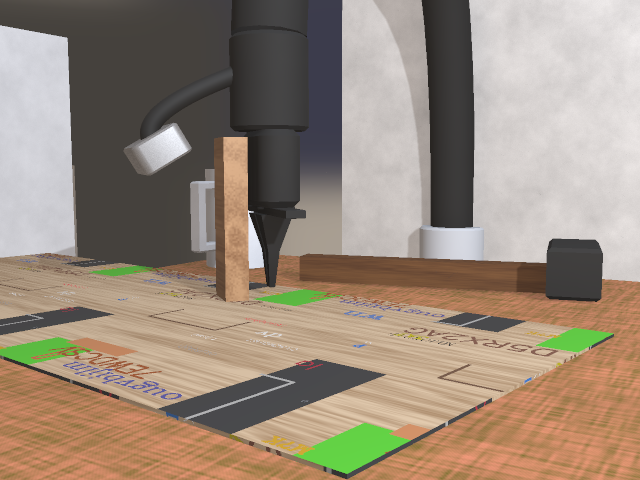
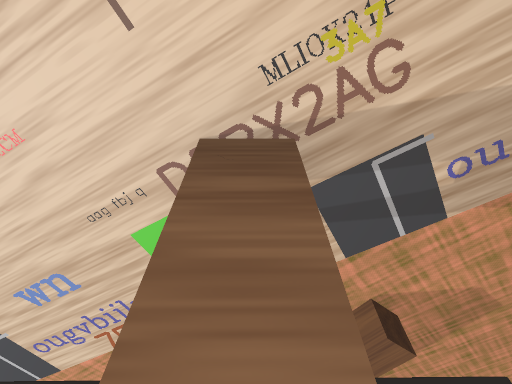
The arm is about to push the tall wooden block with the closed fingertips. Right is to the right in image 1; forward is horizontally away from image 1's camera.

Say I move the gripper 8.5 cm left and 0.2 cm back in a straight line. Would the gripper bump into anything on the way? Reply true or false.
true
